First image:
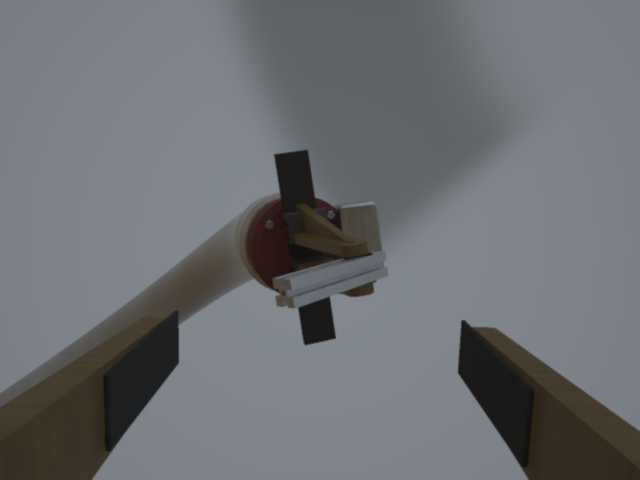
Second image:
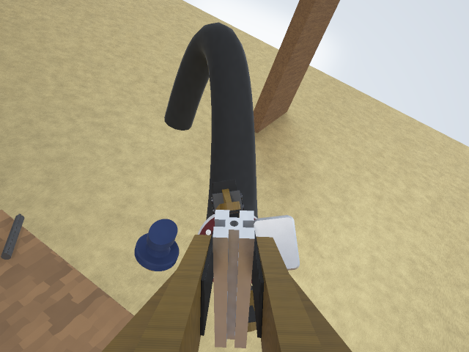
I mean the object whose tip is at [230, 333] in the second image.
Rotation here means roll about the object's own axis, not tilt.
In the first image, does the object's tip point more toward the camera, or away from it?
Toward
